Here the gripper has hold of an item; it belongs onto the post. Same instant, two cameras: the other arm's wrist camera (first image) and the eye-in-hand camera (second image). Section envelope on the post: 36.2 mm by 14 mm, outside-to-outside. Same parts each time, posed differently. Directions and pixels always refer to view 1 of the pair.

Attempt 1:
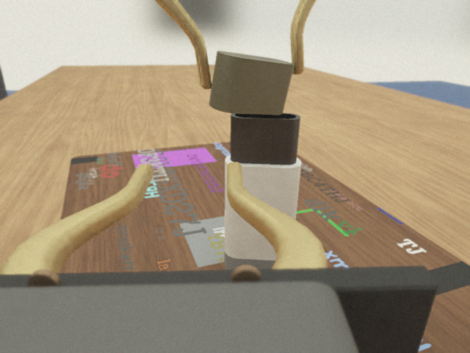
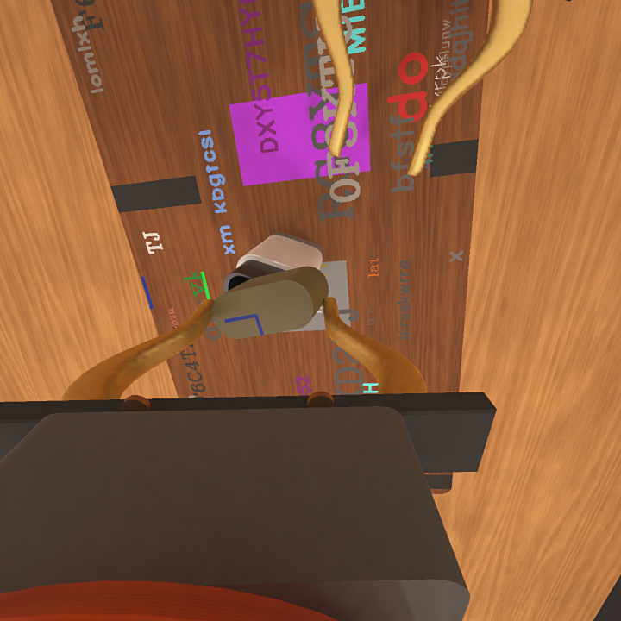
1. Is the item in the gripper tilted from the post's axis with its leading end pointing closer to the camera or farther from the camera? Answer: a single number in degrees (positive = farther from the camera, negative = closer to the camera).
0
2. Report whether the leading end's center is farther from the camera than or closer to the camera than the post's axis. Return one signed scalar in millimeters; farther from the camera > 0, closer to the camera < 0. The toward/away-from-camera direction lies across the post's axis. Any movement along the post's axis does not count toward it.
-6.8
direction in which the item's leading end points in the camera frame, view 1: [-0.18, 0.90, 0.40]
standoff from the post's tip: 4.6 mm

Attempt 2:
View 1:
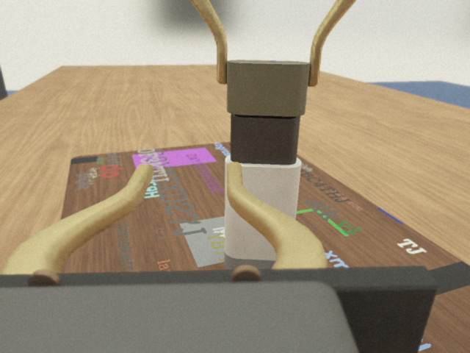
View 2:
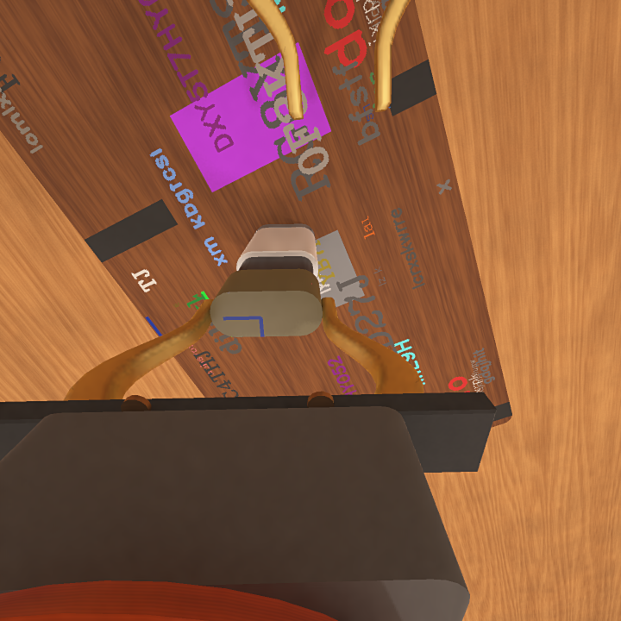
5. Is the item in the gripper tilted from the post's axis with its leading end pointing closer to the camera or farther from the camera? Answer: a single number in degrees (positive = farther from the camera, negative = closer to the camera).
0
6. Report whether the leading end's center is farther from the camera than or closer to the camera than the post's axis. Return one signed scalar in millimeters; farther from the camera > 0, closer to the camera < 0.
0.0
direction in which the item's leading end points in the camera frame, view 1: [-0.02, 0.92, 0.40]
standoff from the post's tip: 1.9 mm

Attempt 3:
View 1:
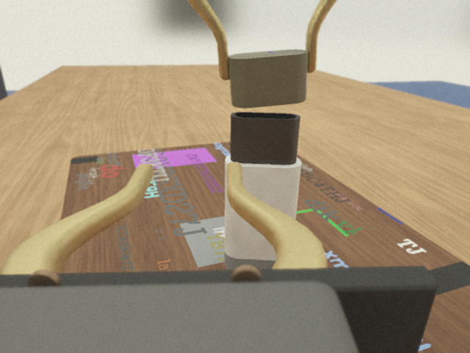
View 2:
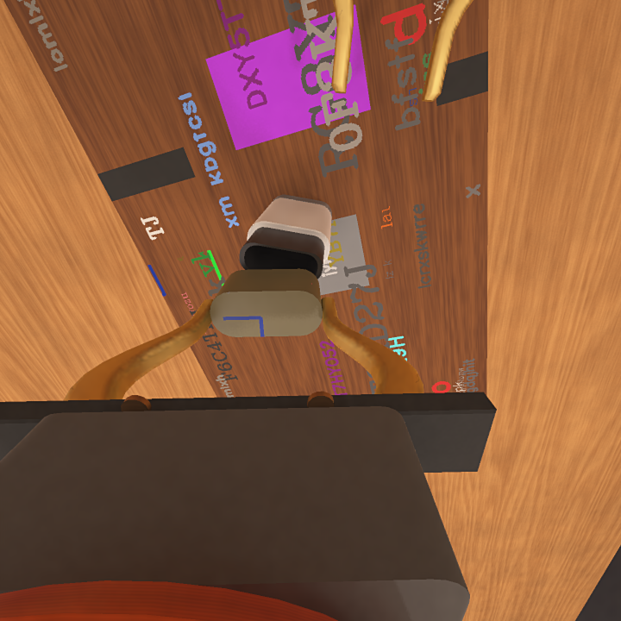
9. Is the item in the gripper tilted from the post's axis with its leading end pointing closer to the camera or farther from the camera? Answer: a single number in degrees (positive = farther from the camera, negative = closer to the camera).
5
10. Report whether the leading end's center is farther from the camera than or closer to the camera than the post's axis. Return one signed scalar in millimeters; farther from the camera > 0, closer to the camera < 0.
10.4
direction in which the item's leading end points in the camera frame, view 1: [0.06, 0.88, 0.47]
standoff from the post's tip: 5.3 mm

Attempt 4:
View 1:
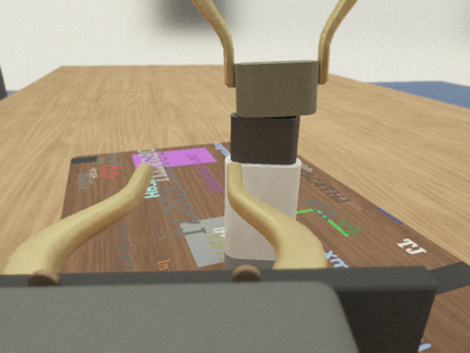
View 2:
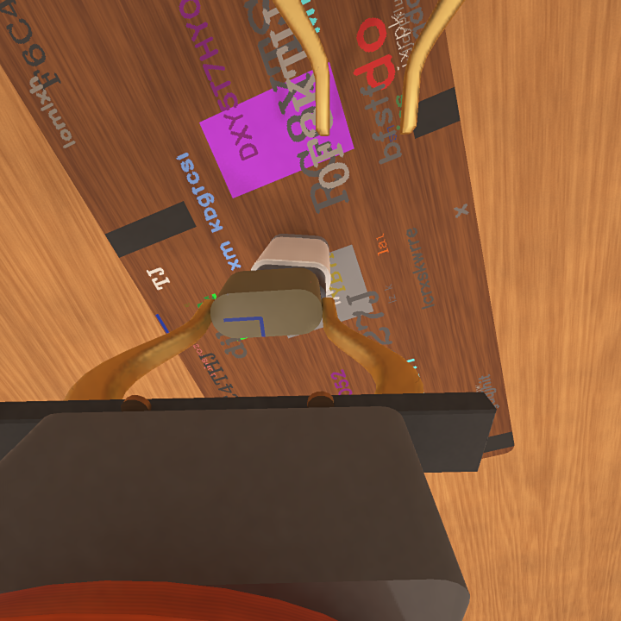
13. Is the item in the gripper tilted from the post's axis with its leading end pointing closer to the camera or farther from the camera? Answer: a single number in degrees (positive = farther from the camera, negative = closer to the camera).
-2
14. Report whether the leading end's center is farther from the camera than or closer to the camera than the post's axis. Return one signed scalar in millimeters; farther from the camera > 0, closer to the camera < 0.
-3.4
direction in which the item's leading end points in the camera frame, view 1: [0.04, 0.93, 0.36]
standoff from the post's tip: 2.2 mm

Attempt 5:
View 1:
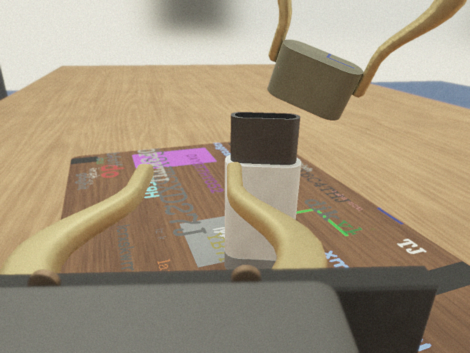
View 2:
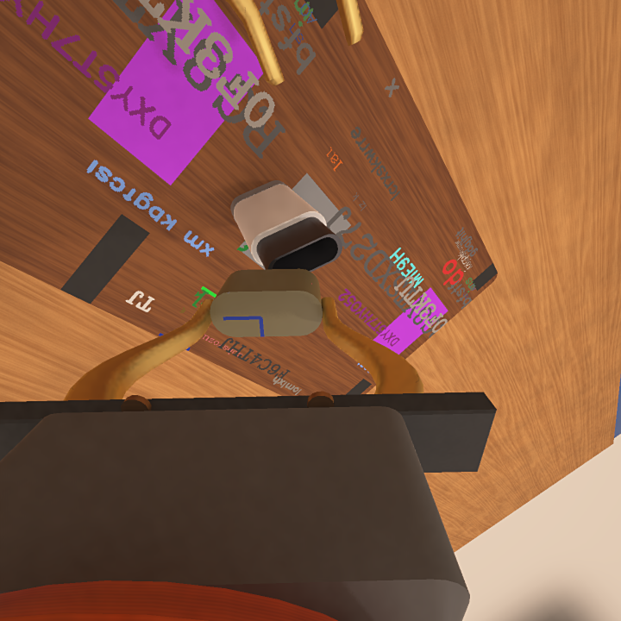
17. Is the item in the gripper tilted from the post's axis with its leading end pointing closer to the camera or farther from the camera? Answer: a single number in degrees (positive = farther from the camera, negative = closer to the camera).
14
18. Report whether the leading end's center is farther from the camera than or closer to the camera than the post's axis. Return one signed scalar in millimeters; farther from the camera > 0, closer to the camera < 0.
3.7
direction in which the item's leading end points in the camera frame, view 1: [-0.25, 0.75, 0.61]
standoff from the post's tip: 7.0 mm
